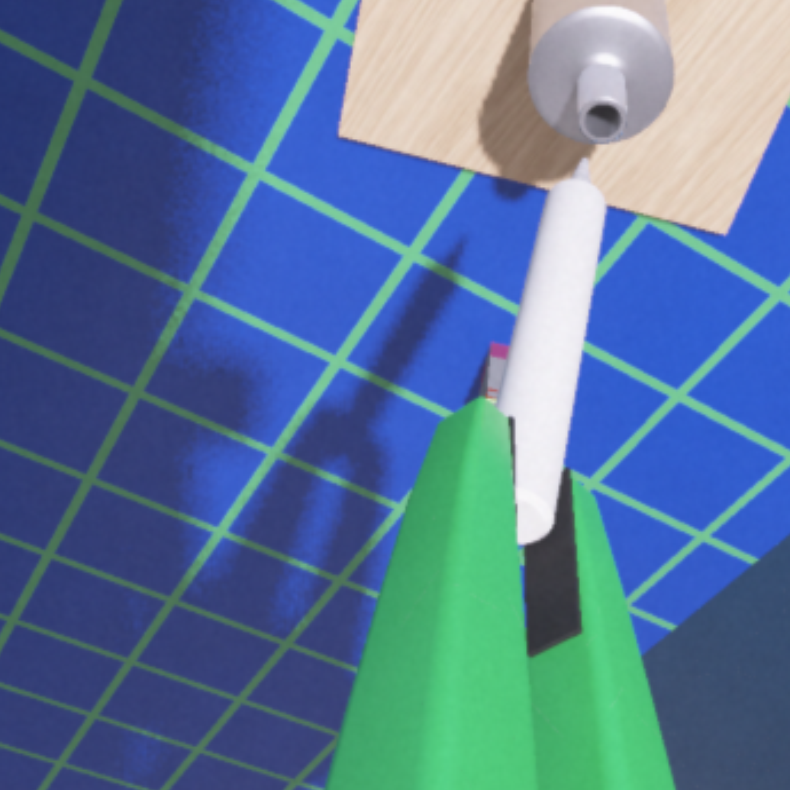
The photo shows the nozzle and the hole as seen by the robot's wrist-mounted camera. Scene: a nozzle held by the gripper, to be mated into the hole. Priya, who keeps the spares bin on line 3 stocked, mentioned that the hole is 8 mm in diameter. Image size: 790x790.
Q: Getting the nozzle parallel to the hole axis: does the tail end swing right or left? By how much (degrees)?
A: 6 degrees right

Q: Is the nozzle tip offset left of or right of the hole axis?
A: left

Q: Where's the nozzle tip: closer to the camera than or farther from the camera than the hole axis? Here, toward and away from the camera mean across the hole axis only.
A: closer

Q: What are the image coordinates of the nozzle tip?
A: (584, 161)

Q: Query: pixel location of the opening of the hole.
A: (602, 121)

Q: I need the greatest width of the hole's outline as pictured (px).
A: 37

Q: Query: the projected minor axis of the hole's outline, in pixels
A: 34

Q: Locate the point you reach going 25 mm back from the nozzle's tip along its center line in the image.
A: (569, 232)

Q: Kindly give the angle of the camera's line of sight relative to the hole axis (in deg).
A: 28

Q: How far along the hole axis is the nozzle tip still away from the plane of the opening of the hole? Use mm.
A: 25.9 mm

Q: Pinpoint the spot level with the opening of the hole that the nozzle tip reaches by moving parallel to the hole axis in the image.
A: (584, 98)

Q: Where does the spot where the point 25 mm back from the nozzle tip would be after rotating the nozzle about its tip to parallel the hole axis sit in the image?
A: (585, 232)
